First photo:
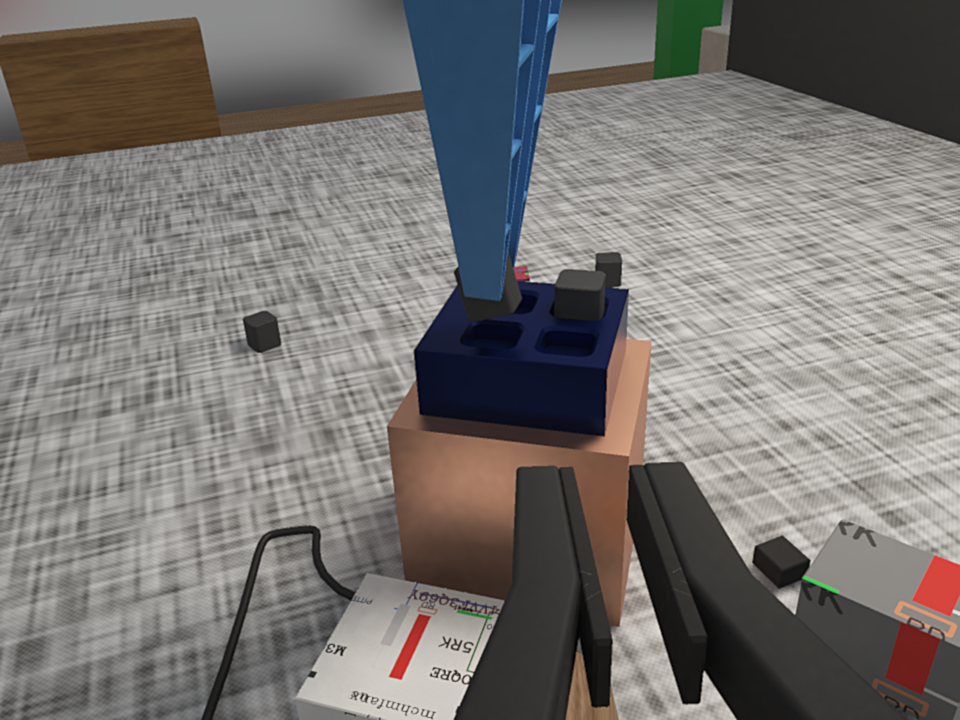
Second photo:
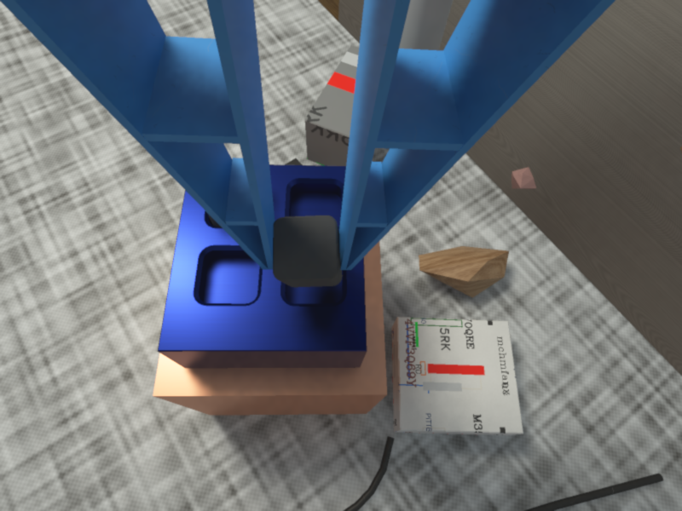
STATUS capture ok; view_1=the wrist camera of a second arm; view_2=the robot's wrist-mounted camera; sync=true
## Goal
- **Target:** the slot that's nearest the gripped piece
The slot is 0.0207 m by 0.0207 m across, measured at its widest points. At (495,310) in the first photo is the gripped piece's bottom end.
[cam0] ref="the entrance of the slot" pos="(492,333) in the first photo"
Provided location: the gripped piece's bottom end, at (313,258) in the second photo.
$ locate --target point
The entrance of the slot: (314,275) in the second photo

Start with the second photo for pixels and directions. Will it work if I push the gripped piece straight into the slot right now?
Not yet. Tilt the gripped piece's rear end 6° right and 16° farther from the camera, pivoting on its leading end. Move the gripped piece 1.7 mm closer to the camera. Then push it straight in.
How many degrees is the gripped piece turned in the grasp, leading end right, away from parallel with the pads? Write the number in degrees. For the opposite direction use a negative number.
8
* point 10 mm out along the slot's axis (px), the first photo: (491,311)
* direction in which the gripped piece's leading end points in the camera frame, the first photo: [0.28, 0.90, 0.34]
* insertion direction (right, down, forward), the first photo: [0.05, 0.86, 0.50]
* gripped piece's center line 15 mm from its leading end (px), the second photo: (307,251)
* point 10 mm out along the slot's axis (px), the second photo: (313,264)
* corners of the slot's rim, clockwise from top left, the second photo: (286,249), (342,249), (342,302), (284,302)
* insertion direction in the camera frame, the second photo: [-0.05, 0.41, 0.91]
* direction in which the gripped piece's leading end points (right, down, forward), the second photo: [0.04, 0.15, 0.99]
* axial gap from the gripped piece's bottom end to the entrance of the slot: 10.9 mm
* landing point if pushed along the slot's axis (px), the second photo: (314,270)
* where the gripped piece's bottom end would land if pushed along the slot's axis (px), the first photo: (496,334)
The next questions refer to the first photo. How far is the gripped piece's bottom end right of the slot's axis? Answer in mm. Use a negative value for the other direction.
1.6
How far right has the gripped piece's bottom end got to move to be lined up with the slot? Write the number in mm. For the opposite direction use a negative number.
-1.6
